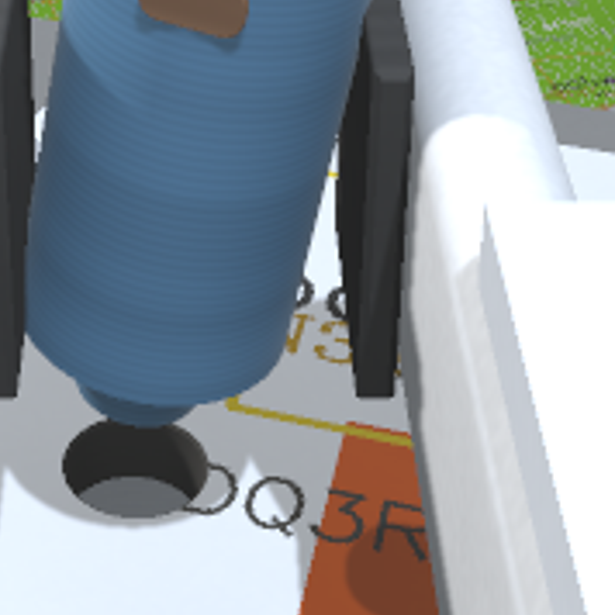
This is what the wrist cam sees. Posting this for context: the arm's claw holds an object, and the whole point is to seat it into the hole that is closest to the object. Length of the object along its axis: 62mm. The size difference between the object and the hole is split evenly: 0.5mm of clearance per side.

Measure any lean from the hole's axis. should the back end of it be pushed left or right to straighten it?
left
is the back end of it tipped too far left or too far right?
right
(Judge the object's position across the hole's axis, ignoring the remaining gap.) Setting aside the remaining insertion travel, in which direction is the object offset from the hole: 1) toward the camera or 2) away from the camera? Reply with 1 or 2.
1
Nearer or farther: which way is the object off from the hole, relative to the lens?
Nearer
